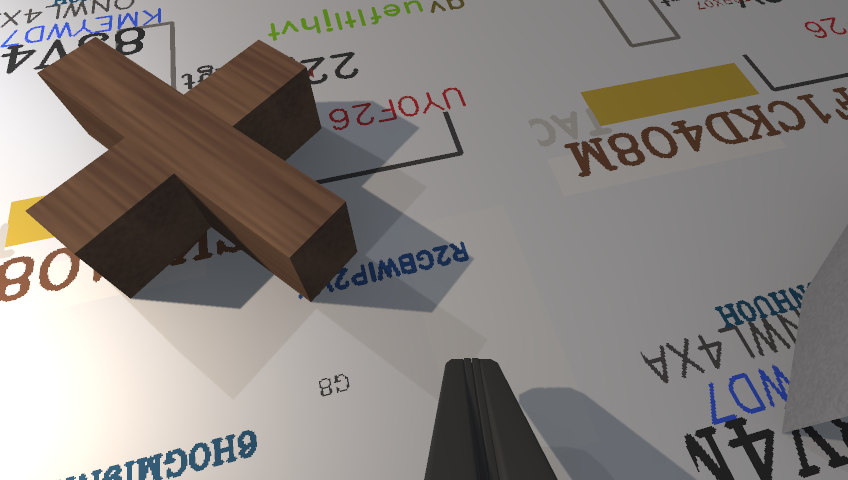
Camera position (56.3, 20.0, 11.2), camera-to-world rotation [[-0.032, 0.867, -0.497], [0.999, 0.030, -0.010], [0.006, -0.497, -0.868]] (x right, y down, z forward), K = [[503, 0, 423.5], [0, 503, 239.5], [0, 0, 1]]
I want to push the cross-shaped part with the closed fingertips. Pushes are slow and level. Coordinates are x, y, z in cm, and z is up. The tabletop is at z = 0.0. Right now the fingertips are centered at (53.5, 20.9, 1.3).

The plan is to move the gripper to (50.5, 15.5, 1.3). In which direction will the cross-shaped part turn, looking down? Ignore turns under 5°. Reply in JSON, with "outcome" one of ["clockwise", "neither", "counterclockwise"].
{"outcome": "clockwise"}
